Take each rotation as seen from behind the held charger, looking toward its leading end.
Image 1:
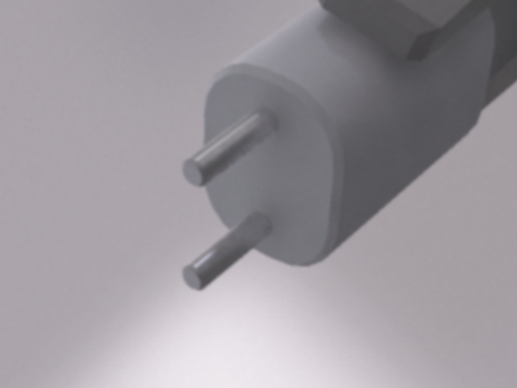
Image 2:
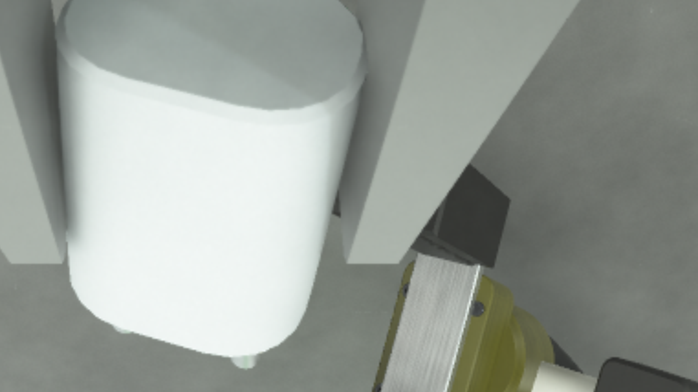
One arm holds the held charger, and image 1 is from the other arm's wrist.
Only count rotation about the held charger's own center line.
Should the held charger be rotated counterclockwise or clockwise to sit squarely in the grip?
counterclockwise
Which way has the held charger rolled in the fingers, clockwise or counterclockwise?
clockwise
